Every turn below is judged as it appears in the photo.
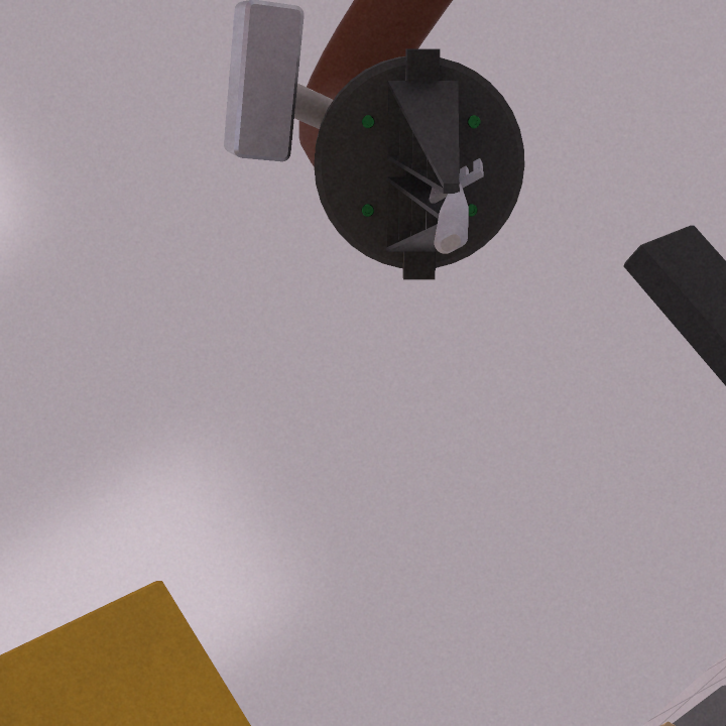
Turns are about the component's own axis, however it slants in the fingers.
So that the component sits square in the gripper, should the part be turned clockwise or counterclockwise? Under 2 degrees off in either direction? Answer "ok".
Clockwise
